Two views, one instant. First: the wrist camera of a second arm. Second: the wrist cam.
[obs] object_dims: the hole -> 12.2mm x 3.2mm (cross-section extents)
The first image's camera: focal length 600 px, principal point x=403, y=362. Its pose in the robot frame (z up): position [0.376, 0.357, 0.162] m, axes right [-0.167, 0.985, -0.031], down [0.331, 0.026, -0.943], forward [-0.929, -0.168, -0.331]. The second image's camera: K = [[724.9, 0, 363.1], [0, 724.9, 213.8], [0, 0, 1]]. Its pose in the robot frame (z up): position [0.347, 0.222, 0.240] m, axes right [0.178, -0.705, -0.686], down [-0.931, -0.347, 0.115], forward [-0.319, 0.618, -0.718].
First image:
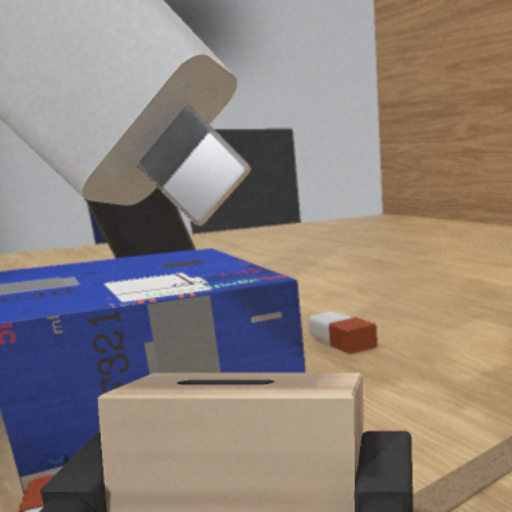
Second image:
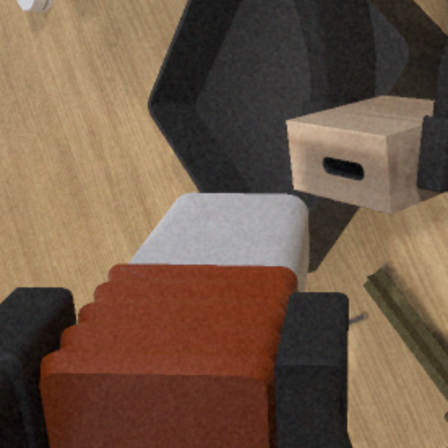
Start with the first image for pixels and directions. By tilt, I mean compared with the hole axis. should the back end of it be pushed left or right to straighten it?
right

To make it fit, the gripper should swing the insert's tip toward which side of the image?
Left

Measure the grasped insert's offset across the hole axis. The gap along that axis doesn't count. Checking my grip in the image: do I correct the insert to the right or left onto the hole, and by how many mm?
Left, 1 mm

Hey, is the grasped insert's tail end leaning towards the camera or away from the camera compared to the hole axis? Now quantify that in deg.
away, 18 deg

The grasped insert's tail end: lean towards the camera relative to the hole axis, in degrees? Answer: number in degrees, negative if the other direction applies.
-18

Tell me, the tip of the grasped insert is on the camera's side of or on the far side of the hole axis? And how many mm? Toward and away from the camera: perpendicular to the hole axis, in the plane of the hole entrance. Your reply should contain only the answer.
far side, 3 mm

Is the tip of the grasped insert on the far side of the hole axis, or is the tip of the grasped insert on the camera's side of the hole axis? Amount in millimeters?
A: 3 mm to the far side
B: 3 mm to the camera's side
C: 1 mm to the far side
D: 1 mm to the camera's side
A

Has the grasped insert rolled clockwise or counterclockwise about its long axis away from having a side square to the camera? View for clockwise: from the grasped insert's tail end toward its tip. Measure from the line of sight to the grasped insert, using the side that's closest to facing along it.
clockwise
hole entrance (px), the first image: x=226, y=382
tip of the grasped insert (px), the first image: x=224, y=197
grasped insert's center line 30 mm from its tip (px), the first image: x=53, y=25
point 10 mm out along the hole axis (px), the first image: x=222, y=306
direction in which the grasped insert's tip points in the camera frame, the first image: [0.70, 0.71, 0.07]
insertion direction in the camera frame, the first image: [0.00, 0.99, 0.15]
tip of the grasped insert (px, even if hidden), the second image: x=251, y=213
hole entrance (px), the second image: x=342, y=168
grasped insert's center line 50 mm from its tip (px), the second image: x=190, y=362
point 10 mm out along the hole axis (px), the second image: x=306, y=180
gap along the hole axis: 24 mm
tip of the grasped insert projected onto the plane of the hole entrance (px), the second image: x=343, y=180
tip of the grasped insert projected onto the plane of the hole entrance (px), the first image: x=232, y=378
